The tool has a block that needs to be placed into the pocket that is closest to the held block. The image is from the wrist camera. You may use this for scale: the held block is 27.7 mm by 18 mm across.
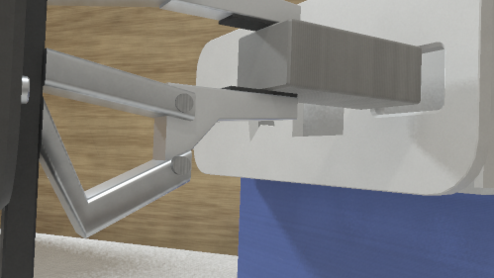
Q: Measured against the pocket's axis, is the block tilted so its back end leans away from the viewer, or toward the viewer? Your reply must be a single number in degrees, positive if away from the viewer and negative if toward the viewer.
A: 0
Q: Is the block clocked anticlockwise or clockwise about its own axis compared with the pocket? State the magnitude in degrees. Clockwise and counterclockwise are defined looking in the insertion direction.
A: 0 degrees
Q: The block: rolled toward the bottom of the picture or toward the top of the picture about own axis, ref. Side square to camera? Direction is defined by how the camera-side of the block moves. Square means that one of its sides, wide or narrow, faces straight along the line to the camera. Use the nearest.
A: Up
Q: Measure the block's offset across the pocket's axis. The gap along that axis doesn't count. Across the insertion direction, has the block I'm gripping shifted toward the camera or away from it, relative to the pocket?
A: It has shifted away from the camera.
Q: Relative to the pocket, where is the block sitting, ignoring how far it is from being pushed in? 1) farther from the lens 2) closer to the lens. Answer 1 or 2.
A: 1
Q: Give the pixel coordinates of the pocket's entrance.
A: [404, 82]
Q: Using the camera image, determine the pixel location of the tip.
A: [389, 80]
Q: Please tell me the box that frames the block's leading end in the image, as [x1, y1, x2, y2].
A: [361, 48, 421, 108]
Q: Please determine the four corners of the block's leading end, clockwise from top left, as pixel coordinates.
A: [362, 61], [421, 48], [420, 102], [361, 108]
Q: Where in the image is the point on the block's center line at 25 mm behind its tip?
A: [331, 71]
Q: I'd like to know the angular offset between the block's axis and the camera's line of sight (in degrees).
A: 45
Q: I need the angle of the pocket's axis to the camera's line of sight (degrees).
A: 43
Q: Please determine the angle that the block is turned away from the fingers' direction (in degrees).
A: 1
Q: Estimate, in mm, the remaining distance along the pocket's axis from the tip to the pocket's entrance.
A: 6 mm
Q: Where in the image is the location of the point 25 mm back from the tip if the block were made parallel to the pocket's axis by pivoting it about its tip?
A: [331, 71]
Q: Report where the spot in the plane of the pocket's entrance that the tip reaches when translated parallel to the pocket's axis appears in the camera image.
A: [402, 82]
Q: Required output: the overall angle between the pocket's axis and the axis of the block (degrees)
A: 0
